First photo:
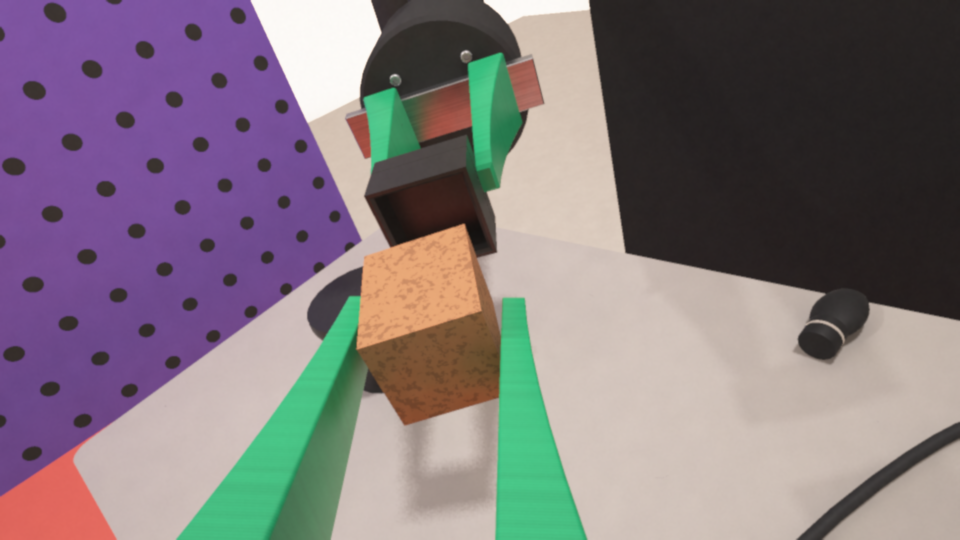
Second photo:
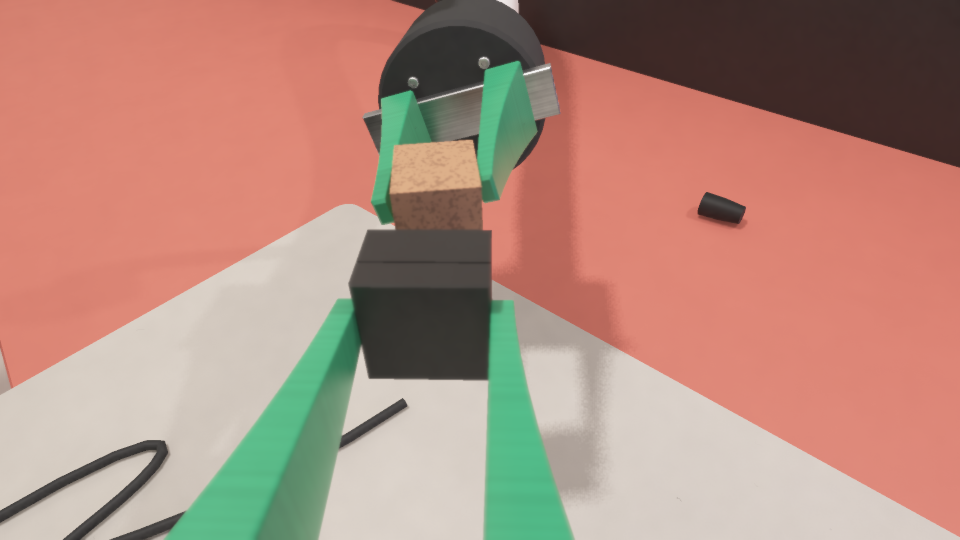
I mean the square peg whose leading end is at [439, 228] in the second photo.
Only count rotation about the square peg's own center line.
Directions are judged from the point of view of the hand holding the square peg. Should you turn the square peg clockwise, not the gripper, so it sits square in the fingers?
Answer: yes

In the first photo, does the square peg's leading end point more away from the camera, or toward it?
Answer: away

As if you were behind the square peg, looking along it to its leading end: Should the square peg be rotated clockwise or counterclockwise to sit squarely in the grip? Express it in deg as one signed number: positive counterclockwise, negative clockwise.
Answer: -15
